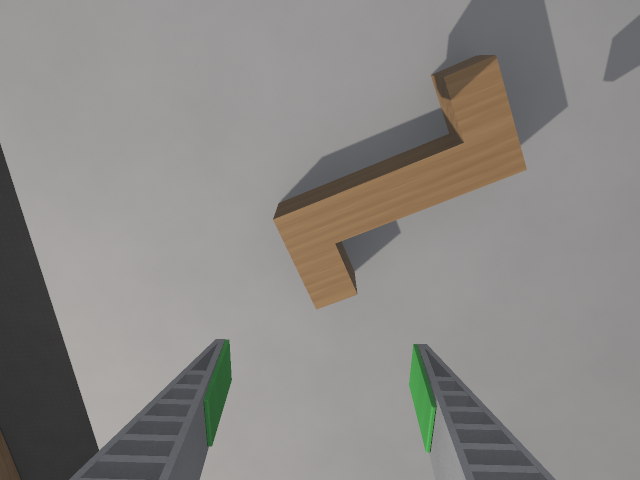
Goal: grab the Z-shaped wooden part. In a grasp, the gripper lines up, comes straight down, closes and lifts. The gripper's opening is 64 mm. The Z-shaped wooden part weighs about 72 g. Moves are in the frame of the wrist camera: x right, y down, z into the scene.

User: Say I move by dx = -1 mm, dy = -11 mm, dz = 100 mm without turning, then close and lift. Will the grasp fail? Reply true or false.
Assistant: true
